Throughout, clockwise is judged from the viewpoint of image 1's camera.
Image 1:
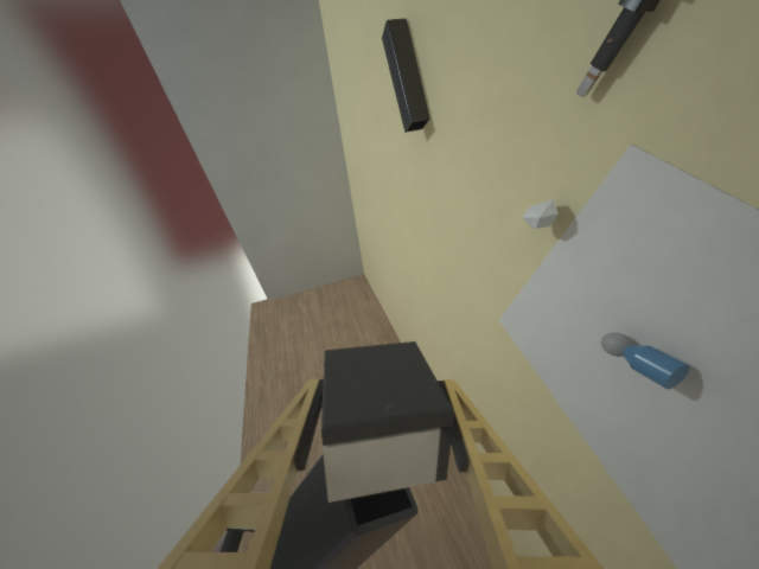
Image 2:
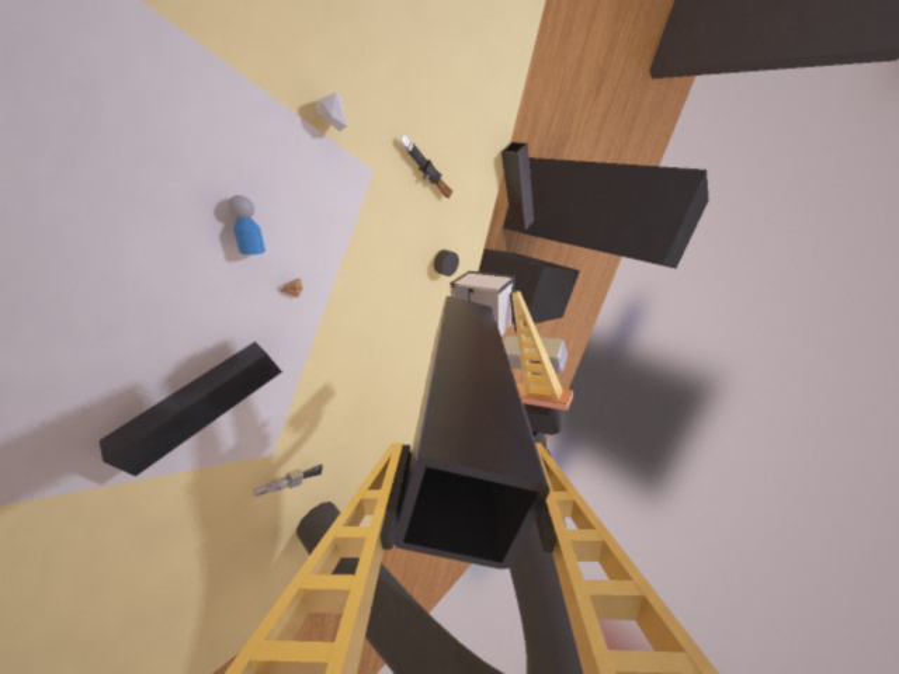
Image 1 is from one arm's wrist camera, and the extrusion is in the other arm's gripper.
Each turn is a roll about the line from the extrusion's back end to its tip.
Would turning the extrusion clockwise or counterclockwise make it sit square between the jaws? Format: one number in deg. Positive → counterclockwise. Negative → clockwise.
-16.4
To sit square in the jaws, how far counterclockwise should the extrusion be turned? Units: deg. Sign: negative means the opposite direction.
-16.4
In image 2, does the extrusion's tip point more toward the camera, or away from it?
Away
